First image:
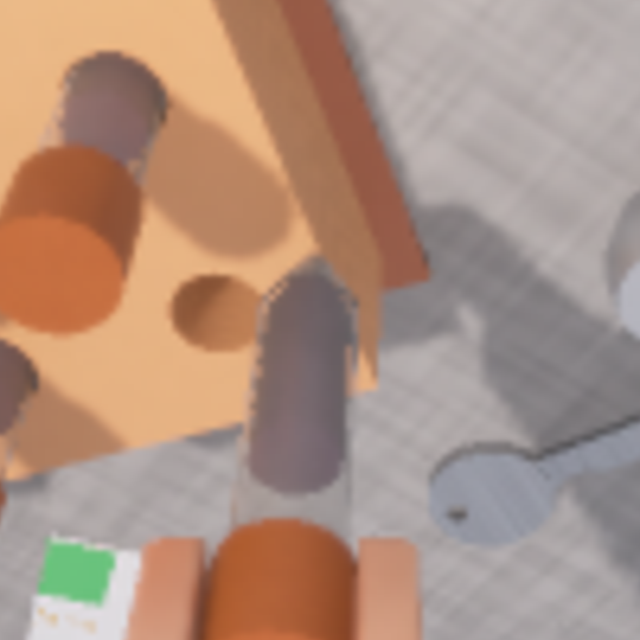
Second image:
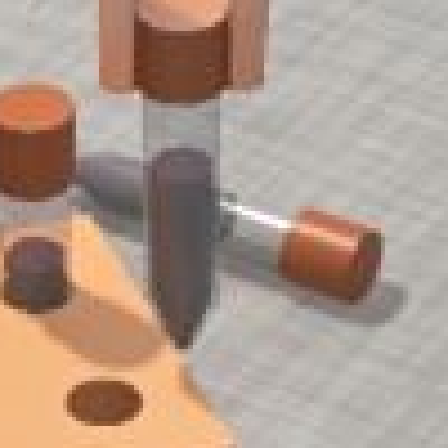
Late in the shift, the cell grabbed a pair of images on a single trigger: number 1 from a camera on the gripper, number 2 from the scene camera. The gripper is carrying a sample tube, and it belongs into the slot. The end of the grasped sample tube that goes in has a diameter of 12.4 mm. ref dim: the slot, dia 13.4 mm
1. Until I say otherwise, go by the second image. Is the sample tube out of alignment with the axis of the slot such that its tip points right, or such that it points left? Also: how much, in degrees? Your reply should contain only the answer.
0°
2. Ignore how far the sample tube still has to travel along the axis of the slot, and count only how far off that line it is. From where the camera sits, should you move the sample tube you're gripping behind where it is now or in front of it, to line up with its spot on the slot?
In front
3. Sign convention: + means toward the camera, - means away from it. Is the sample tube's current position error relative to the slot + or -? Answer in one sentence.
The error is -.
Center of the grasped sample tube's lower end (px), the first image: [314, 262]
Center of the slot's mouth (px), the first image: [218, 314]
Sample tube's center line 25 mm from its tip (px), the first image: [302, 385]
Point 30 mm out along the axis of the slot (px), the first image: [191, 463]
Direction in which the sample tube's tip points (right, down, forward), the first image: [0.02, -0.57, 0.82]
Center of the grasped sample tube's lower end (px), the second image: [181, 349]
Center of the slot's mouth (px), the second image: [104, 402]
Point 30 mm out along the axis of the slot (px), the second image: [102, 255]
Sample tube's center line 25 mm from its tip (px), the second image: [181, 228]
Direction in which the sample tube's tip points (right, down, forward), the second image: [0.02, 0.83, 0.55]
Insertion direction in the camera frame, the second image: [0.02, 0.84, 0.55]
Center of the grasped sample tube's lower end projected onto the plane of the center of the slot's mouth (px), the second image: [181, 362]
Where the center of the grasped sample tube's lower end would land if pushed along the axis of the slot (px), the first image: [315, 250]
